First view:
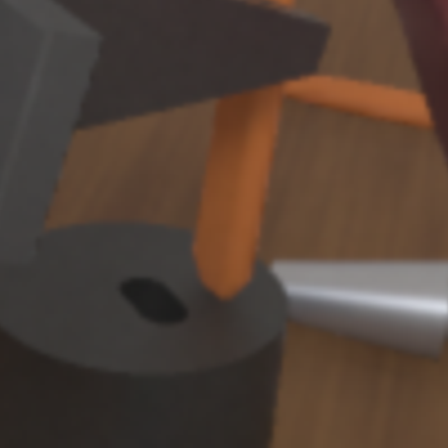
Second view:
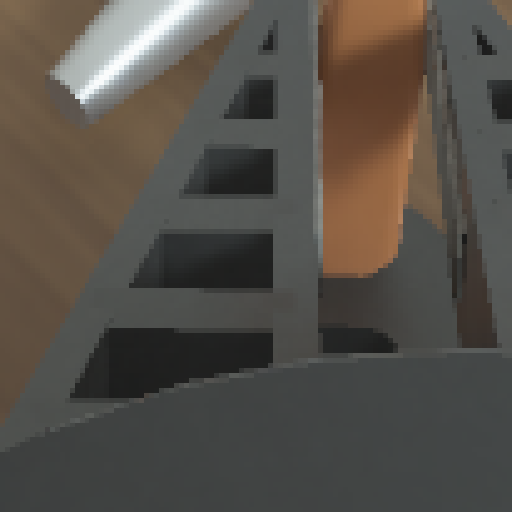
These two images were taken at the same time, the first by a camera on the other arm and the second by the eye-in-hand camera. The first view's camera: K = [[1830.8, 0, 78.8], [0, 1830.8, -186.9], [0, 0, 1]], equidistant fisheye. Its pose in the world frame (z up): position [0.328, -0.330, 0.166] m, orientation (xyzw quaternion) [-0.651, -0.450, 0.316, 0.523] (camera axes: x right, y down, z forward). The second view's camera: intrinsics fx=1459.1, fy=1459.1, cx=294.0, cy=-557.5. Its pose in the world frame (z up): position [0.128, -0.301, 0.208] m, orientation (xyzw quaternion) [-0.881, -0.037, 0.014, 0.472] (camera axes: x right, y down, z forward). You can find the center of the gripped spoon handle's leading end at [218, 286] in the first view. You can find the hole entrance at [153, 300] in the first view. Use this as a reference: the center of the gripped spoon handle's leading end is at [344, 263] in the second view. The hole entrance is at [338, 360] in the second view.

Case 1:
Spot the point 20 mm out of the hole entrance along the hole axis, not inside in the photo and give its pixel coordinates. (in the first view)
[164, 174]
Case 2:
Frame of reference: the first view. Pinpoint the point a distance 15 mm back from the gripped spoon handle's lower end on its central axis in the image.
[233, 193]
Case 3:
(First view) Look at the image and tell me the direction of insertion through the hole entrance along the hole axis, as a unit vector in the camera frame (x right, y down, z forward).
[-0.06, 0.97, 0.25]
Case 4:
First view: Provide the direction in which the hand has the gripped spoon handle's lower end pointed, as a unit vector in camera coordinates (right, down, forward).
[-0.11, 0.96, 0.27]
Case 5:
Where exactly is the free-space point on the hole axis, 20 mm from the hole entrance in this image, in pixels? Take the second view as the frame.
[343, 265]
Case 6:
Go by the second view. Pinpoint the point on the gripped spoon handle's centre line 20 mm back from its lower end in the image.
[357, 158]
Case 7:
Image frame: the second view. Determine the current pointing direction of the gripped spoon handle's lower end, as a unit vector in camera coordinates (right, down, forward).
[-0.05, 0.85, 0.52]
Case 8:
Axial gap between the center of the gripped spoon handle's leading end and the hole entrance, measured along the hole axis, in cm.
0.06 cm
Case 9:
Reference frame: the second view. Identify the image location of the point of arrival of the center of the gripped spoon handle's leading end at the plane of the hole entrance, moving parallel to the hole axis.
[344, 266]
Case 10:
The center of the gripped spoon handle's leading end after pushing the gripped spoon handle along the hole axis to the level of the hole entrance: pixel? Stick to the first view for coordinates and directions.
[217, 289]
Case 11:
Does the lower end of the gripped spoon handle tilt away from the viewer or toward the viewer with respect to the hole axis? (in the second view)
Toward
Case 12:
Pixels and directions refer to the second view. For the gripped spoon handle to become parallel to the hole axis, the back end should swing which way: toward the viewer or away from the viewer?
Toward
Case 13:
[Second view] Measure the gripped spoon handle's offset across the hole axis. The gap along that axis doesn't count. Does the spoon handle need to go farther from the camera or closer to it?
Closer to the camera, by 10.1 mm.
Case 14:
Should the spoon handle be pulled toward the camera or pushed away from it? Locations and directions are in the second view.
pulled
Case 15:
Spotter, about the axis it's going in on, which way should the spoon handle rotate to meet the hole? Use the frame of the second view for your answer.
Clockwise
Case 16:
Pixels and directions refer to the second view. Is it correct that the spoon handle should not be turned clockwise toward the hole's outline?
No
